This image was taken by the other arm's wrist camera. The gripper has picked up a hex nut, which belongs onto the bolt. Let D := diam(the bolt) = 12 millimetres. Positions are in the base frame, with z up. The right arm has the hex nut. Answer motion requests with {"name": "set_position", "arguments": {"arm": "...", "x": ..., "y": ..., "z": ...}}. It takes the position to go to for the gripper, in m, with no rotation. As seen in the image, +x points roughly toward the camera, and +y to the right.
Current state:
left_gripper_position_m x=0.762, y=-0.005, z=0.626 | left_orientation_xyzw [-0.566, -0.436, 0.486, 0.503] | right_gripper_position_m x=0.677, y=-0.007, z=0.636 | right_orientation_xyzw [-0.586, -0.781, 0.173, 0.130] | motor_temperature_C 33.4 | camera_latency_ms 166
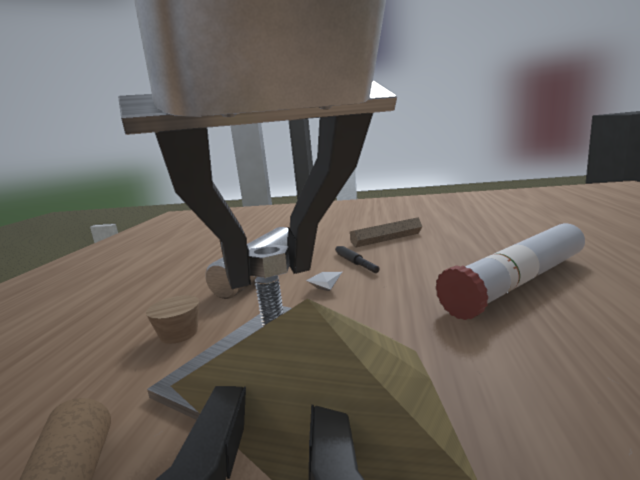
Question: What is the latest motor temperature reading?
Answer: 33.4 C
